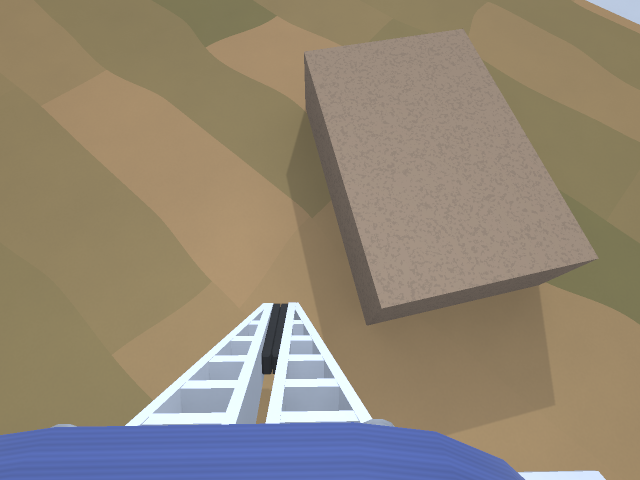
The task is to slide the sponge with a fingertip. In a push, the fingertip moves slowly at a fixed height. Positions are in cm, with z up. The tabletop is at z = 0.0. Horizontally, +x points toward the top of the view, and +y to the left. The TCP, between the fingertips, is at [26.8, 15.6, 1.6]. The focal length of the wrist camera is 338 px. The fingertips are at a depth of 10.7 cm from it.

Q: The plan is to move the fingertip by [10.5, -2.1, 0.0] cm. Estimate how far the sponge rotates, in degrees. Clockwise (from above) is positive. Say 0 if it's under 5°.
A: 16

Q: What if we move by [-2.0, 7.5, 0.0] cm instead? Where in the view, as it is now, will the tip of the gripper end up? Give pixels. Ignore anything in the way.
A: [16, 380]

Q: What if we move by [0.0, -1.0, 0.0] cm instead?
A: [312, 311]

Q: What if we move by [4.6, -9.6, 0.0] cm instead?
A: [544, 189]
